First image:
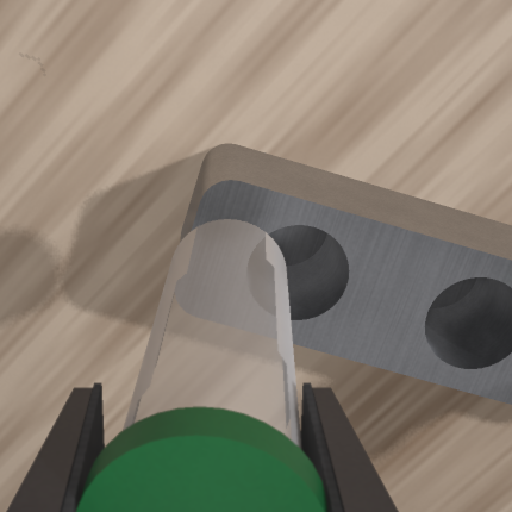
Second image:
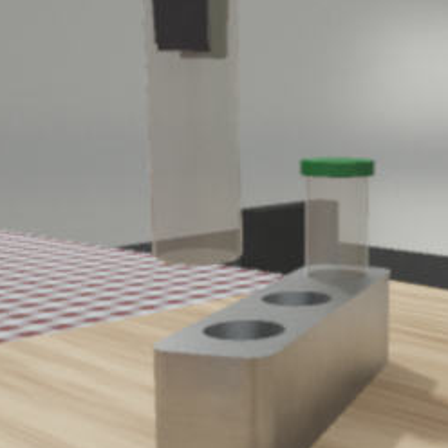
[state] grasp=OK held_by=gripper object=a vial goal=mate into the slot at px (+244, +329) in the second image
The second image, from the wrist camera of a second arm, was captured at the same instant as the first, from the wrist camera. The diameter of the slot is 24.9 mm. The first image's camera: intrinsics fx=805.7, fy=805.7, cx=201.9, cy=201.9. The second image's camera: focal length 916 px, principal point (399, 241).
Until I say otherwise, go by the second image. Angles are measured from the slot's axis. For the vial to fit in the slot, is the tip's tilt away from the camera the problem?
Yes
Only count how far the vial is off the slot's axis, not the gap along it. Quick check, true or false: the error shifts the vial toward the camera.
True
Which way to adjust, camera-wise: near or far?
Far.
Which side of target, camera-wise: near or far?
Near.
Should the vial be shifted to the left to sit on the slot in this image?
No
